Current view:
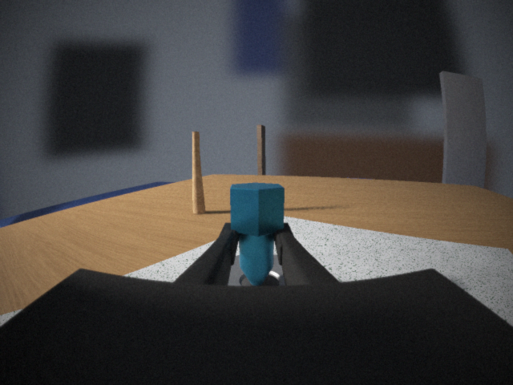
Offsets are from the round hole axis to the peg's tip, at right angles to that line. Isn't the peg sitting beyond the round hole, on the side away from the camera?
No

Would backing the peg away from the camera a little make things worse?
No

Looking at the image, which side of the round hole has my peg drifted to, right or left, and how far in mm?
Left, 2.5 mm

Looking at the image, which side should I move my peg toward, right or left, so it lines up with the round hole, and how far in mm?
Right, 2.5 mm

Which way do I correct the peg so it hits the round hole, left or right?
right
